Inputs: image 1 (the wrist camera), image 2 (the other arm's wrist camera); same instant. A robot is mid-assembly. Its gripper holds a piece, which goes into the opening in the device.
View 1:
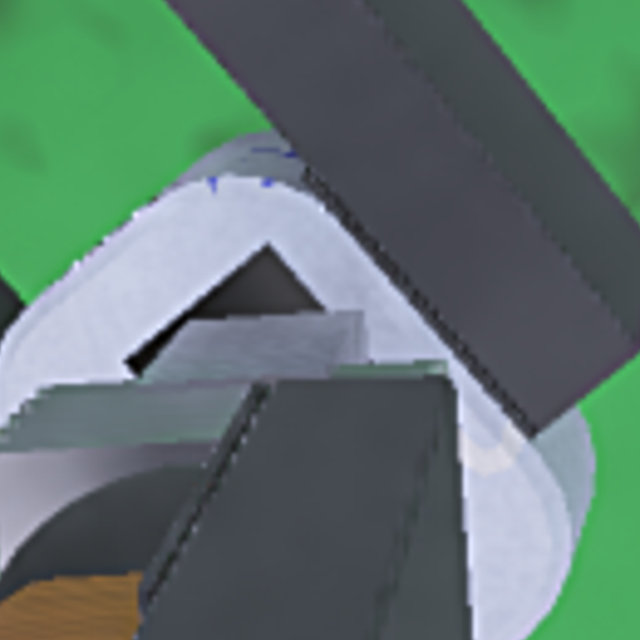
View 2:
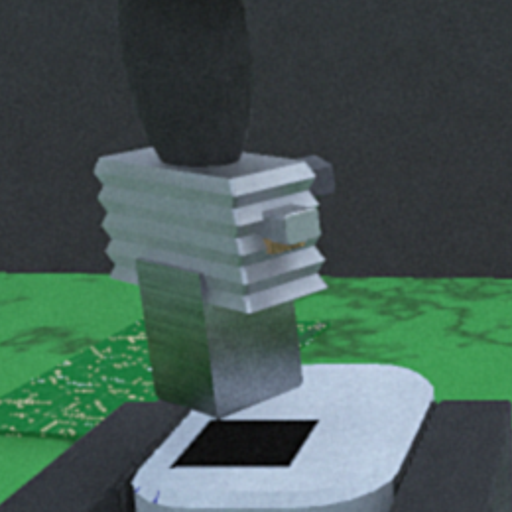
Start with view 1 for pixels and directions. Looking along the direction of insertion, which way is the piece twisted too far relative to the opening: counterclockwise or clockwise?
clockwise
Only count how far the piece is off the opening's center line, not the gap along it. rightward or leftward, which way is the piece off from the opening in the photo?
rightward
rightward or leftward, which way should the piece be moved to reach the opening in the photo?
leftward
